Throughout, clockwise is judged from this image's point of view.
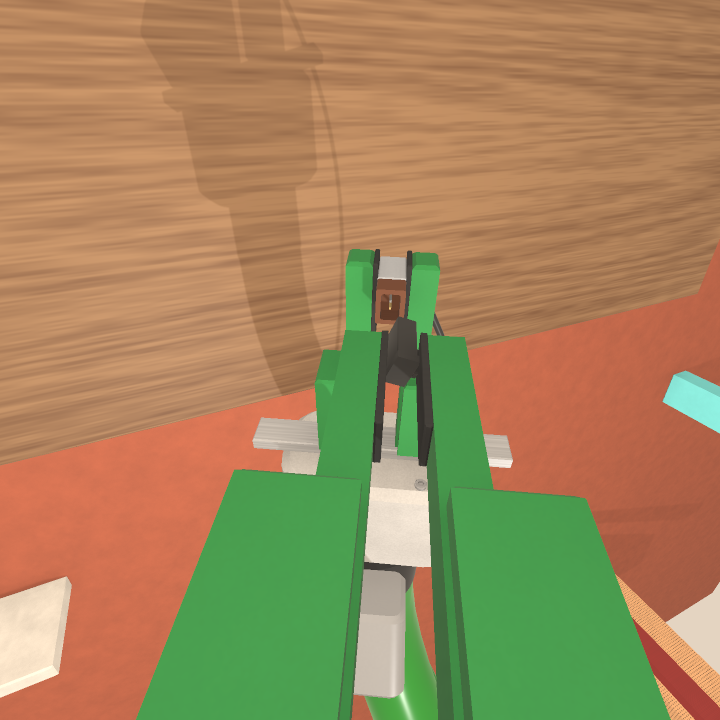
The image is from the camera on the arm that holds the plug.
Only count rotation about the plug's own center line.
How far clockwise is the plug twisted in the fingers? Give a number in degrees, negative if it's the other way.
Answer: 18
